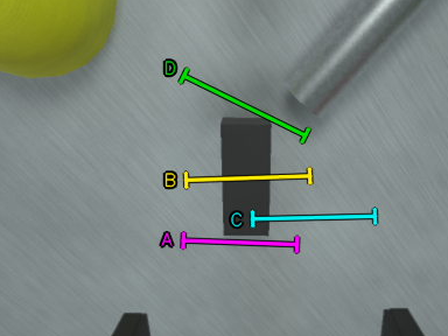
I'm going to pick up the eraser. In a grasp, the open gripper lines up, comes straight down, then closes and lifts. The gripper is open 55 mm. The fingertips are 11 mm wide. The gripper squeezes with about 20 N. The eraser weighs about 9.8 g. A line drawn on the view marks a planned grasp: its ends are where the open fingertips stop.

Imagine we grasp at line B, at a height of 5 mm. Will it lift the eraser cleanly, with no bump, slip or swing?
Yes.
